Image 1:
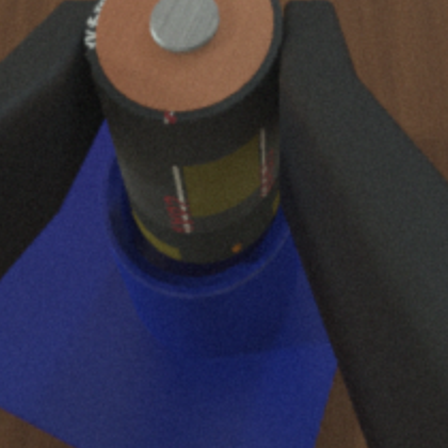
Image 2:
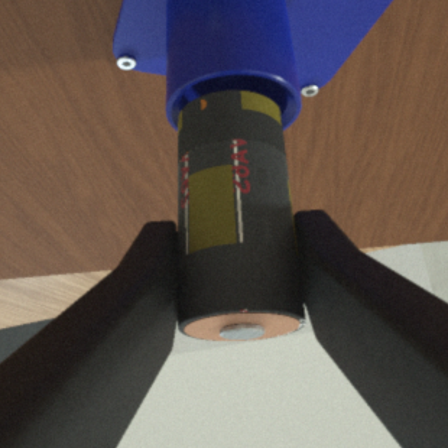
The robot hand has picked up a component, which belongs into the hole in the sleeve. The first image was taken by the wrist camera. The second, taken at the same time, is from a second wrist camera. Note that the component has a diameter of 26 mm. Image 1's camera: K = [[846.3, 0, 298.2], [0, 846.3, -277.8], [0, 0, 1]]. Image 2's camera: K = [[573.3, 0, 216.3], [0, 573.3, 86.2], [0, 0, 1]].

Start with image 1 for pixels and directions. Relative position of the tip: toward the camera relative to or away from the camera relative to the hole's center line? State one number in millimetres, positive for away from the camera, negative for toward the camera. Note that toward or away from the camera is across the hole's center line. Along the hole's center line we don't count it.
-0.7

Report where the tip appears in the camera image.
(207,177)

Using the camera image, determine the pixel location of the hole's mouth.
(200,180)

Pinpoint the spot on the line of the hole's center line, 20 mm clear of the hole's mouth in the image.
(191,129)

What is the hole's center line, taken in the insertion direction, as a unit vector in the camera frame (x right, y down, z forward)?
[0.00, 0.76, 0.66]

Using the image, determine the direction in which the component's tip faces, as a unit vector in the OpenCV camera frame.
[-0.01, 0.76, 0.65]

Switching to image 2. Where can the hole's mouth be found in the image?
(233,112)

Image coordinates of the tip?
(229,118)

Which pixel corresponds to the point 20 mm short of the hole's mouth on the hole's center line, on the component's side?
(239,183)

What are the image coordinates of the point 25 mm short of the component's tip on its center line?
(235,211)

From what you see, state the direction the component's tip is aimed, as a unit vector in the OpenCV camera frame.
[-0.04, -0.81, 0.58]

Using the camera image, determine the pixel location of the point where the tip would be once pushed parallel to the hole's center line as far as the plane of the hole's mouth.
(229,112)

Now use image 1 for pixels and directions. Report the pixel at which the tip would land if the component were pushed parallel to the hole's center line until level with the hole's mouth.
(207,182)

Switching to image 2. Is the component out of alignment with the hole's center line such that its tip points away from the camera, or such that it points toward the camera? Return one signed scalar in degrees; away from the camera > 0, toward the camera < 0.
0
